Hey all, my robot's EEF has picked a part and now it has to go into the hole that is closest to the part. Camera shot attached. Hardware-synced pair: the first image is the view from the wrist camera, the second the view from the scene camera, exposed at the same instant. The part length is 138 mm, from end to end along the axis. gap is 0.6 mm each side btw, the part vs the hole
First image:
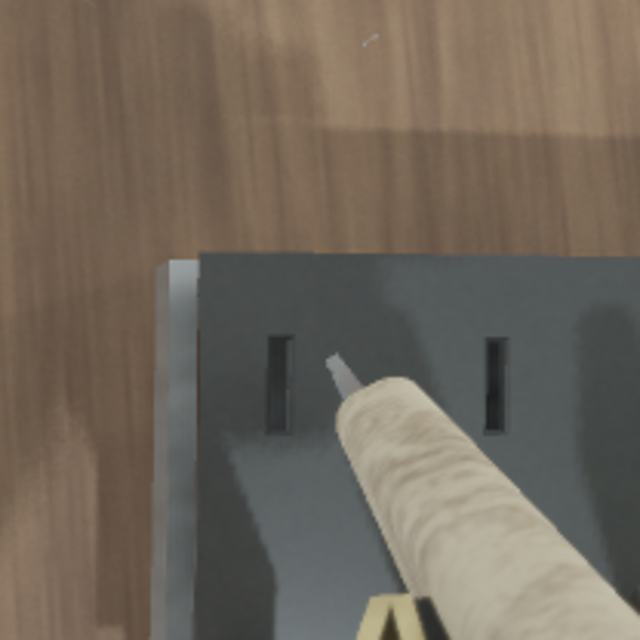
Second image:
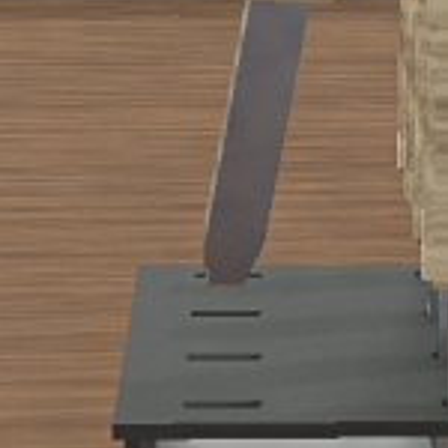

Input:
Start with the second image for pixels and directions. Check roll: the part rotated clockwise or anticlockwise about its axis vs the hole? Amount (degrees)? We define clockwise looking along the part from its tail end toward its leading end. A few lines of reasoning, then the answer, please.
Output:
Across its leading end, its midline runs from (207, 283) to (242, 283)
Matched to the hole, that would run from (205, 280) to (244, 286)
So it's rolled about 27° anticlockwise
So: anticlockwise, 27°

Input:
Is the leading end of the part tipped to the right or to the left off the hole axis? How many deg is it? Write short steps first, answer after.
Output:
Leading end at (224, 283)
50 mm back along its center line: (273, 27)
If it were straight, that would be at (227, 18)
The difference has a component of 45.4 px to the right
At about 5.51 px/mm, that's 45.4 / 5.51 = 8.2 mm
Its tail end leans asin(8.2 / 50) = 9° that way, so its leading end points to the left
So: left, 9°

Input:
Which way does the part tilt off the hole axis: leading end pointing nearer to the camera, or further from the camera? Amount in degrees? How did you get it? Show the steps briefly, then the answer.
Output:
If it were straight, the part would be seen about 76° from end-on
It's seen about 71° from end-on
Its tail end leans 76 - 71 = 5° nearer to the camera, so its leading end points further from the camera
So: further, 5°

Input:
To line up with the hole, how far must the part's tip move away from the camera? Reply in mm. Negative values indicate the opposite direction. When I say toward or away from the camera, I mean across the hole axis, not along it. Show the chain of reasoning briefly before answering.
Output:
Leading end at (224, 283), hole at (223, 404)
Gap along the axis ≈ 21.8 mm
Pushed straight in, it lands at (223, 397)
Its miss has a component of 6.9 px further from the camera
Scale that way ≈ 1.49 px/mm
Offset = 6.9 / 1.49 = 4.6 mm
So: -4.6

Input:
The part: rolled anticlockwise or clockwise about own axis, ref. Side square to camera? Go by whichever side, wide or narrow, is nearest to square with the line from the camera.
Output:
anticlockwise
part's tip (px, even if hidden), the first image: (342, 388)
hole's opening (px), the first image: (280, 386)
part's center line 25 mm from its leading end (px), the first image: (369, 425)
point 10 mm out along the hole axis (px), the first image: (293, 386)
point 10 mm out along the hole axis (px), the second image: (223, 352)
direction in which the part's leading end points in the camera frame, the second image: [-0.21, 0.96, 0.19]
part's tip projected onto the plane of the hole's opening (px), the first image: (311, 386)

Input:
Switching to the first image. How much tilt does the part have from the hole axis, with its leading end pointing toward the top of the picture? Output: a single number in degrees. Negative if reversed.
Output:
+9

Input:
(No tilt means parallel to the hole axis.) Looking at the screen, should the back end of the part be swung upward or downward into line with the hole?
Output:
upward
